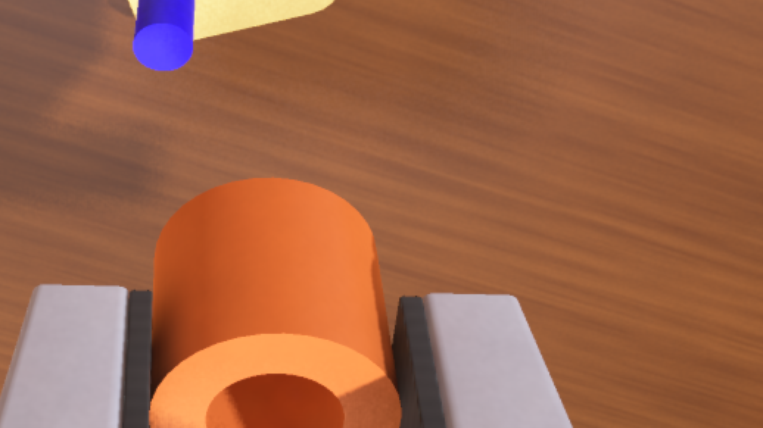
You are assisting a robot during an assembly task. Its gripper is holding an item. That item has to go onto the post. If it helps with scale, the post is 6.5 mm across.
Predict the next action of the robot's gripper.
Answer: Move the item 11 mm to the left and 7 mm nearer to the camera. Then slide it straight on.
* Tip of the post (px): (162,47)
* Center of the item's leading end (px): (265,258)
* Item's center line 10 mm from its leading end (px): (269,338)
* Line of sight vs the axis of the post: 38 degrees
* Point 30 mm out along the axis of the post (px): (146,249)
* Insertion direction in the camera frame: [0.04, -0.58, 0.81]
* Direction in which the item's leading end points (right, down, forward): [0.01, -0.56, 0.83]
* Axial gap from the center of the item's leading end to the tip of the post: 24 mm
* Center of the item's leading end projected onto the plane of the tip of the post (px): (262,98)
